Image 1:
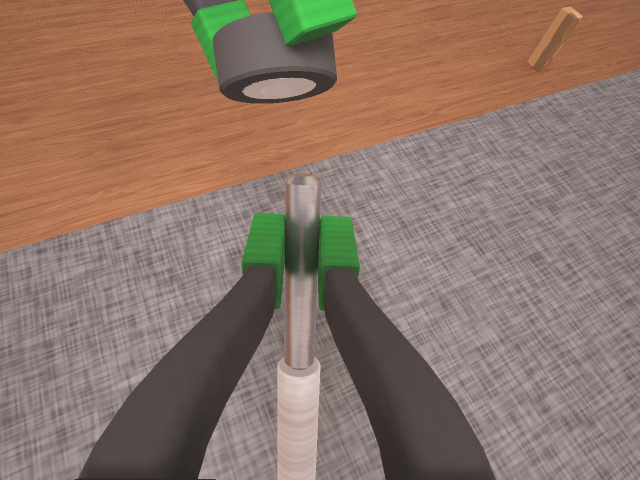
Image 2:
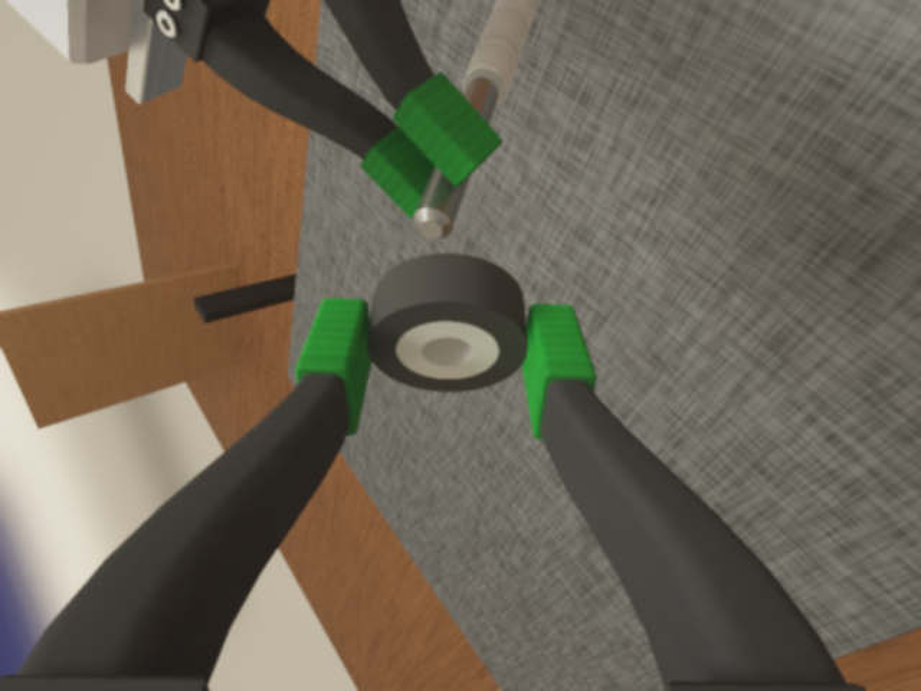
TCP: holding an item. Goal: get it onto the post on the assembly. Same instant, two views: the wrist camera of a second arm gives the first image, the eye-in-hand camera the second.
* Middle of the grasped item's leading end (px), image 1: (279, 89)
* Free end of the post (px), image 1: (303, 174)
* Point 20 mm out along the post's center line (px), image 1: (305, 94)
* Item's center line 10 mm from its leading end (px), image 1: (274, 49)
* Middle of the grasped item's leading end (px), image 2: (448, 303)
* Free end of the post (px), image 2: (430, 229)
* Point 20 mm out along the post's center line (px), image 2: (405, 295)
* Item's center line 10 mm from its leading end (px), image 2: (447, 343)
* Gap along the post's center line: 2.13 cm
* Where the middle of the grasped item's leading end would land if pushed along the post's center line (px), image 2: (471, 231)
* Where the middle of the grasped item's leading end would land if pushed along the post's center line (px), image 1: (279, 170)
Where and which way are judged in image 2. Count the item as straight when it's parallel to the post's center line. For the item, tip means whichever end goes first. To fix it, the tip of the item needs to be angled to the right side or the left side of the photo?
It needs to be angled to the right side.
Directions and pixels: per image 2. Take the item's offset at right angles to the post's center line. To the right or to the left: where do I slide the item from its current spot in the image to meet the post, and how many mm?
To the left, 9.1 mm
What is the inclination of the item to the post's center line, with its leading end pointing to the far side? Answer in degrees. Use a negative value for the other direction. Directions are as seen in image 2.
+5
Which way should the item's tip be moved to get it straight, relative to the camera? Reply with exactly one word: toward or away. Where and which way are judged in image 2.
toward
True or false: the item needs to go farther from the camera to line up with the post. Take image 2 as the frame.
True
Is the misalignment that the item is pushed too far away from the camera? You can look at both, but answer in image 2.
No
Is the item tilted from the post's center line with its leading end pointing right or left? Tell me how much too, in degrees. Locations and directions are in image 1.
Right, 8 deg
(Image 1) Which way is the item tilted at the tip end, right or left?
Right
